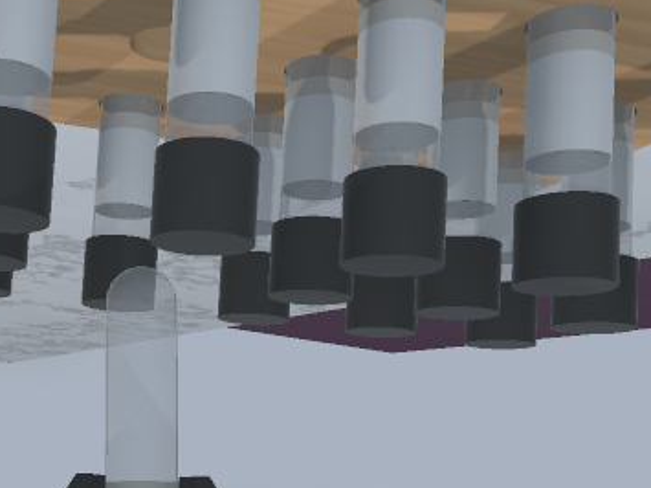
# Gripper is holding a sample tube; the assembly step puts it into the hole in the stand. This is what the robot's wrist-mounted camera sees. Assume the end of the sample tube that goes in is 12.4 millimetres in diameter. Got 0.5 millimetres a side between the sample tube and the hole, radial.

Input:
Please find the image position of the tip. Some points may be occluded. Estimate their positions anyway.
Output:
(141, 268)
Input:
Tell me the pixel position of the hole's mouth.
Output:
(167, 45)
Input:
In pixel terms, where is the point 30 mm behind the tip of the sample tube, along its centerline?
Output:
(141, 438)
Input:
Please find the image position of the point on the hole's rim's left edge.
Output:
(129, 43)
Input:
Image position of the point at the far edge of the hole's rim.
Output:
(166, 62)
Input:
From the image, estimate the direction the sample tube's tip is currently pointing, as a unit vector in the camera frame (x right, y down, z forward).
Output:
[0.00, -0.99, 0.13]
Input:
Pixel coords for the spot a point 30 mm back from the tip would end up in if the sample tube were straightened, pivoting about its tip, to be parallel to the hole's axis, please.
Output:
(130, 438)
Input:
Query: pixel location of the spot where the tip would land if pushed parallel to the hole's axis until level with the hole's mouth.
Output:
(155, 51)
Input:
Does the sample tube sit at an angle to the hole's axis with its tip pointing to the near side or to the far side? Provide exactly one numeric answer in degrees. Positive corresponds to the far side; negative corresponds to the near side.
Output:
3
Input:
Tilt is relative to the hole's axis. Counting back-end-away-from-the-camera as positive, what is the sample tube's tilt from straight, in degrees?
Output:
-3 degrees
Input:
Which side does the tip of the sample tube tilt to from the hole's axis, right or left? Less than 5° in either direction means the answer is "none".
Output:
none
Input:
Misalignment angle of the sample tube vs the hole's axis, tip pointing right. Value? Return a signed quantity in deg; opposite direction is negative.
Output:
-4
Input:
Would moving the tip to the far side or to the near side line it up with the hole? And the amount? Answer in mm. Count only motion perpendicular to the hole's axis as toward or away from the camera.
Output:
Near side, 2.8 mm
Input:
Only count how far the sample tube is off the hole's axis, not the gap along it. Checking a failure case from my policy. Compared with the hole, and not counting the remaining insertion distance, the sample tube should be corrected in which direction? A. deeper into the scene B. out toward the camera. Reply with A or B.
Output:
B
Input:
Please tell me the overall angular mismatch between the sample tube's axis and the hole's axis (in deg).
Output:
5°
